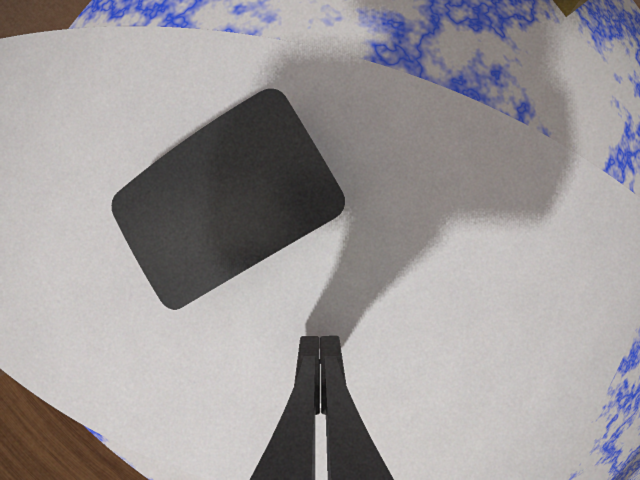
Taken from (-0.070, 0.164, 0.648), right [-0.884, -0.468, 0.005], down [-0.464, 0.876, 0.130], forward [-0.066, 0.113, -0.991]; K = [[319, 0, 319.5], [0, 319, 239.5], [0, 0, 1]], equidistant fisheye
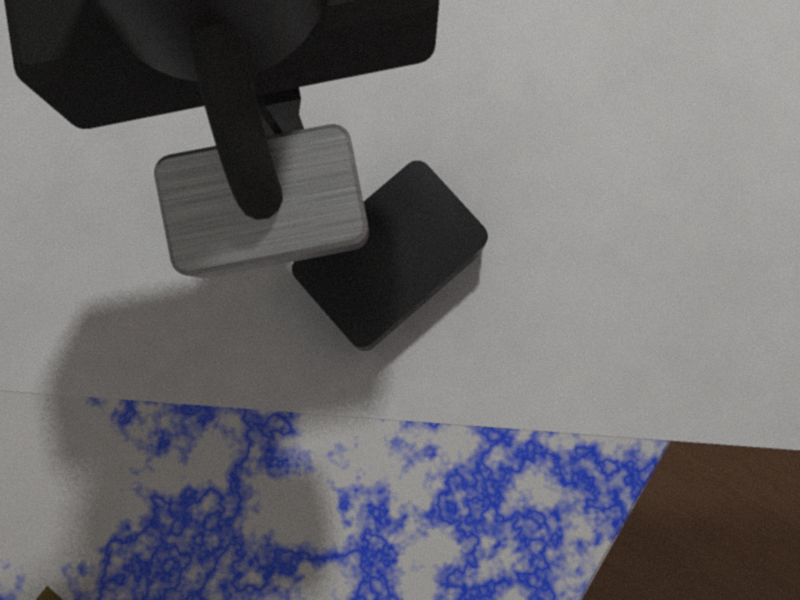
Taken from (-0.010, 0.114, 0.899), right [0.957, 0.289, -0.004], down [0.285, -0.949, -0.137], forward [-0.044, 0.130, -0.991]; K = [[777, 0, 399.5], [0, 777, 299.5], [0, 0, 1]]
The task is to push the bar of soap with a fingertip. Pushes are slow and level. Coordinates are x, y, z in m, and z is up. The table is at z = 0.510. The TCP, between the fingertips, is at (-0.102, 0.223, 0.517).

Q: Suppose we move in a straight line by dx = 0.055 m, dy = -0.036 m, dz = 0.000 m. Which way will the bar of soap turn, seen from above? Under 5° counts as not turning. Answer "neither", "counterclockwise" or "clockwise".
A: neither
